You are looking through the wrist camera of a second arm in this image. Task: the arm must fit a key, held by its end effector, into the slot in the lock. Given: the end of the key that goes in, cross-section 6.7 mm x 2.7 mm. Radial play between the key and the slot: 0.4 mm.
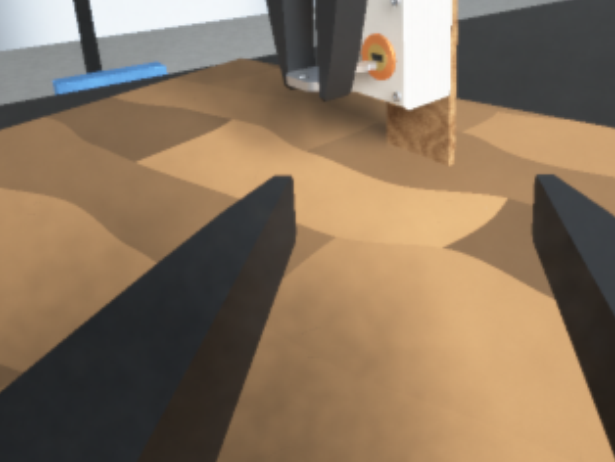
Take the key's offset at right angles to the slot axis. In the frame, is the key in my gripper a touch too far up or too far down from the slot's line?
down
